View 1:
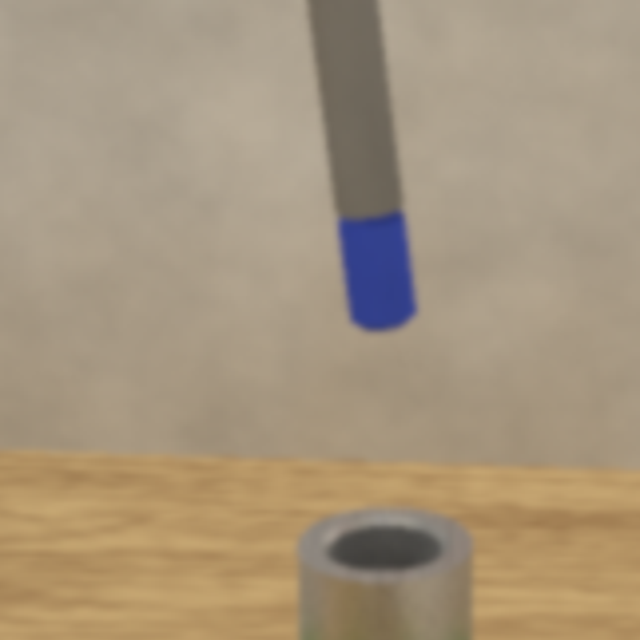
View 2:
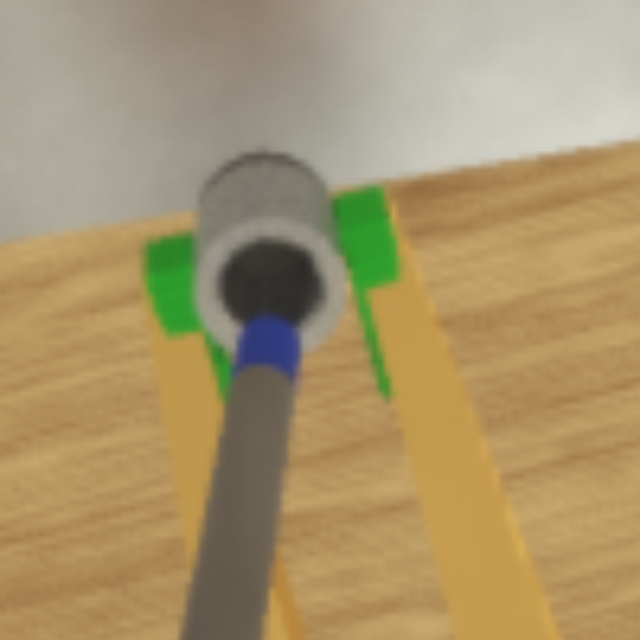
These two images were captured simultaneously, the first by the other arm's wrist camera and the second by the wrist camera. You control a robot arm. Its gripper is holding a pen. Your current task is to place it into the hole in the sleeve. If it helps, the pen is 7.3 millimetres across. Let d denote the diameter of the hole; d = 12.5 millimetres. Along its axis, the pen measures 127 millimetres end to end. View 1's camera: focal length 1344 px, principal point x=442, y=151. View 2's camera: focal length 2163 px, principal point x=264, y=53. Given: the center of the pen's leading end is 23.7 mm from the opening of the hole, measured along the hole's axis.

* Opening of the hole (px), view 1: x=385, y=542
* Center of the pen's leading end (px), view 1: x=384, y=323
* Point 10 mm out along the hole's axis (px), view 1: x=384, y=453
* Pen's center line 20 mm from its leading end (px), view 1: x=361, y=142
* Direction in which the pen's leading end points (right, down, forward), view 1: [0.11, 0.97, 0.19]
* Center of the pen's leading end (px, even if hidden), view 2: x=270, y=342
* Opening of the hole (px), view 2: x=270, y=290
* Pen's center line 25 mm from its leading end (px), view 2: x=252, y=451
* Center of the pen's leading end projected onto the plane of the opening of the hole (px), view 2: x=265, y=270
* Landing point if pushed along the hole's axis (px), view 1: x=385, y=532
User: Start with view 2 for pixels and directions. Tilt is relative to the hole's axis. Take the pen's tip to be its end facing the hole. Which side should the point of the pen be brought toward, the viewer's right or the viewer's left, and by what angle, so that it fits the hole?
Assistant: The viewer's left, 5.9°
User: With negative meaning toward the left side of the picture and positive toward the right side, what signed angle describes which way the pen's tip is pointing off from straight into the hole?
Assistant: +5.9°
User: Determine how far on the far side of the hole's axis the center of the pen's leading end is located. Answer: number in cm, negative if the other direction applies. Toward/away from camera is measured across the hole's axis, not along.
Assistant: -0.26
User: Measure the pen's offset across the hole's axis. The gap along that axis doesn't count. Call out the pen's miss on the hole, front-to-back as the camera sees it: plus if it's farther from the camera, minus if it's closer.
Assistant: -2.6 mm
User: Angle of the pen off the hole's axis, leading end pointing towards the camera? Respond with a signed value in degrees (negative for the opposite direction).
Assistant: +4.2
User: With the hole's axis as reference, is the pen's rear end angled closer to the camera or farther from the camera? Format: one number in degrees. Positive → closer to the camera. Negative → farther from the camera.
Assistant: -4.2
